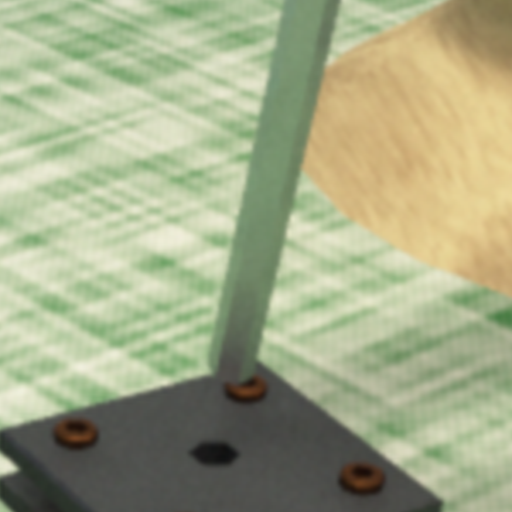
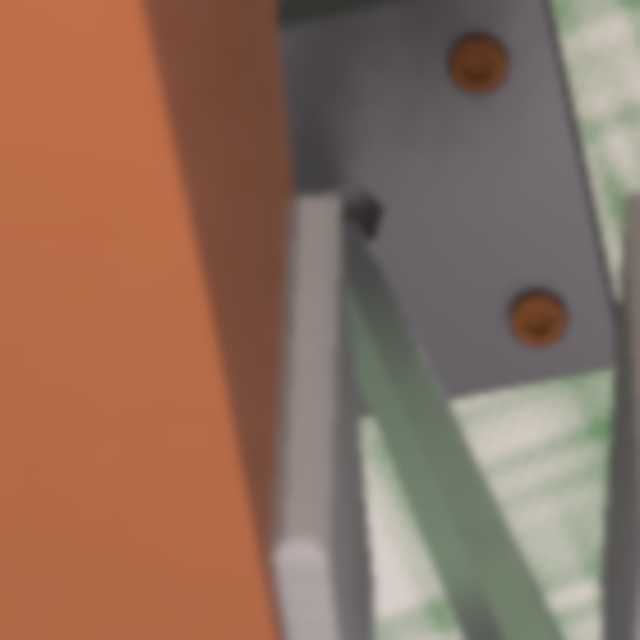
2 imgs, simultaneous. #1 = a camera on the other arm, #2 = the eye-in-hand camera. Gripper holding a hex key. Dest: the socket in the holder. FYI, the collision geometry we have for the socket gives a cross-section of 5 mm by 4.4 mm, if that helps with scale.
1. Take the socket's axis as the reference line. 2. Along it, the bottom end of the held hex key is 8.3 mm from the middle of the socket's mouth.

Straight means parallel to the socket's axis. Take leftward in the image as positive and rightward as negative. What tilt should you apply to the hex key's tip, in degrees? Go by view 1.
-7°

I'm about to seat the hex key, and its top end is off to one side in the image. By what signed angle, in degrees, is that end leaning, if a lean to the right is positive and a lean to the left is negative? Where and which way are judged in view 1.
7°

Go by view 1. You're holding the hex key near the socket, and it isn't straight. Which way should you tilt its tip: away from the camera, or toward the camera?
toward

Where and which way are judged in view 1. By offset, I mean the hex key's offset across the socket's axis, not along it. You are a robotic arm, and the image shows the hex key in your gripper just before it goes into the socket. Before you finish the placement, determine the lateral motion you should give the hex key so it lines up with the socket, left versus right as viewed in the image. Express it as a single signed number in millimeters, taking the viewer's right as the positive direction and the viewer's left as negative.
-0.8 mm

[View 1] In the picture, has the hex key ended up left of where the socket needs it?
No

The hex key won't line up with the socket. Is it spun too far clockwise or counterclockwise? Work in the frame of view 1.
It's spun 12° too far clockwise.

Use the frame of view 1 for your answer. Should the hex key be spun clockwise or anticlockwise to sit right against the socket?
anticlockwise

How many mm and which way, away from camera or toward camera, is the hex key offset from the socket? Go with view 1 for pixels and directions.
0.7 mm away from the camera.

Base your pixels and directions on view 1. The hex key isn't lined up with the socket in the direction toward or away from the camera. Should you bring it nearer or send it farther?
Nearer
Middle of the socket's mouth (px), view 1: (214, 453)
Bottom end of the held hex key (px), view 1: (229, 371)
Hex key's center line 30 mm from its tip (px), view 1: (293, 85)
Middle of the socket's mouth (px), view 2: (349, 215)
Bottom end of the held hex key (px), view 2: (339, 248)
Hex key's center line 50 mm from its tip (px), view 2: (498, 606)
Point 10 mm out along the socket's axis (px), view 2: (342, 272)
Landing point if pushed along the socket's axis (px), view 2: (345, 202)
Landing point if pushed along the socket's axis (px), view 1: (223, 450)

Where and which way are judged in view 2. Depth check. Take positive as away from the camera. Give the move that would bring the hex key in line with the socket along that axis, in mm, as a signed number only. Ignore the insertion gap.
+1.0

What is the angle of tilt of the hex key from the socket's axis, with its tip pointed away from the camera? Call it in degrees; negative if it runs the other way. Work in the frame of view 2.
4

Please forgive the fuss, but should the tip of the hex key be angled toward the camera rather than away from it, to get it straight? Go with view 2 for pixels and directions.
Yes
